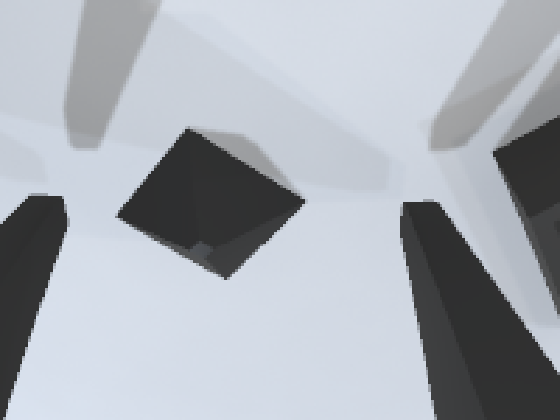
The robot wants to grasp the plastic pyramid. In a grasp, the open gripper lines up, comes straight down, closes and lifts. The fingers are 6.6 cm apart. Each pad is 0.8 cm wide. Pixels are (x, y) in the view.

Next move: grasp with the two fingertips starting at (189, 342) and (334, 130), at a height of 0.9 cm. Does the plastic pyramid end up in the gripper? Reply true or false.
false
